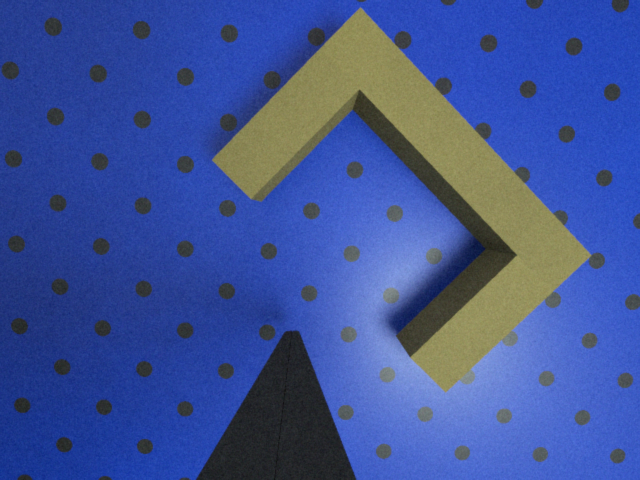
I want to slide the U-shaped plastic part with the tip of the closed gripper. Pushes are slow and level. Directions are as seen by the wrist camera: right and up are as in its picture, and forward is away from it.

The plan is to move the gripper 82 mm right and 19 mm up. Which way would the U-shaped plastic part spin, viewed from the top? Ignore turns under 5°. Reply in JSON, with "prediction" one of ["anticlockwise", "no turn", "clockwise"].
{"prediction": "anticlockwise"}
